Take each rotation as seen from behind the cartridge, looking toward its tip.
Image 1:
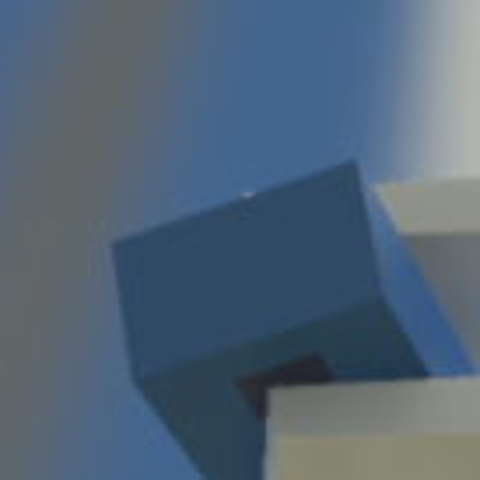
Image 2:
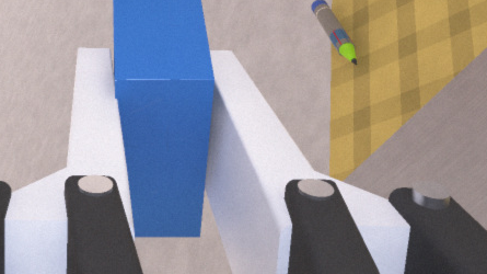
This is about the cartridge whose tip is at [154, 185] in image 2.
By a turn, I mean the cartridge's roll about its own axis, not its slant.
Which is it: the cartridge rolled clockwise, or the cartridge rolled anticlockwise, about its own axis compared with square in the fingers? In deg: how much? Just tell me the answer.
Clockwise, 1°
